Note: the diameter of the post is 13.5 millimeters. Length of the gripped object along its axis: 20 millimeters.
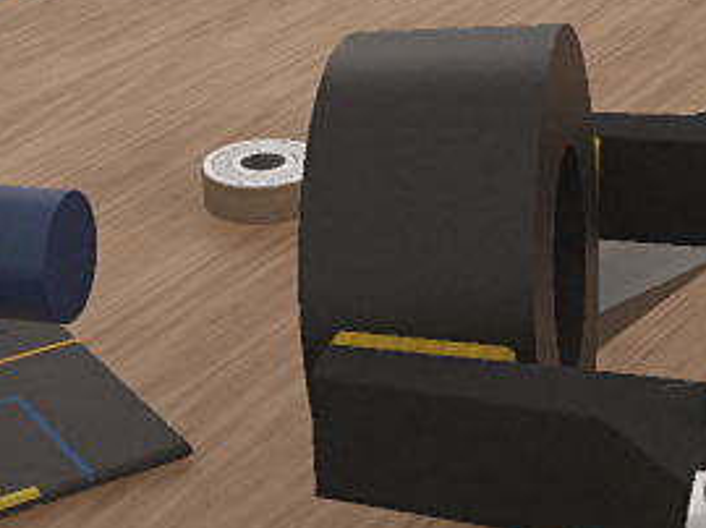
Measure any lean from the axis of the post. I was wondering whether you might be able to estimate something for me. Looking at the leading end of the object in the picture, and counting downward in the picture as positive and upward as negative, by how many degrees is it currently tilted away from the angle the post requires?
+5°
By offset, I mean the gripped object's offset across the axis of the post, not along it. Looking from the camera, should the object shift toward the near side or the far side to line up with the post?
Near side
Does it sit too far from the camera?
Yes.
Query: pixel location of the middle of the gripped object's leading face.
(359, 264)
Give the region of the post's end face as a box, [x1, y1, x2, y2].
[44, 189, 97, 324]
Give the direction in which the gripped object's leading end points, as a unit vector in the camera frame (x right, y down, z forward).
[-0.95, 0.00, 0.32]
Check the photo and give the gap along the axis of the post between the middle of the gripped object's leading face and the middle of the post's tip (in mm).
28.3 mm
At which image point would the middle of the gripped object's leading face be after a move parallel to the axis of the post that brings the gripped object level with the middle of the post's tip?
(88, 242)
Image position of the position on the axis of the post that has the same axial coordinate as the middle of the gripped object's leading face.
(347, 280)
